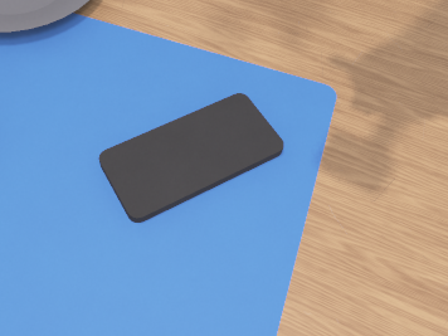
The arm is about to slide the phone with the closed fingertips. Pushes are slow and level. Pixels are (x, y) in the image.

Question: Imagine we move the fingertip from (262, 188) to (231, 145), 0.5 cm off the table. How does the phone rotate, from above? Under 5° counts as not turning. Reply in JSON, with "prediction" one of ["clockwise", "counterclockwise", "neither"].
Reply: {"prediction": "counterclockwise"}
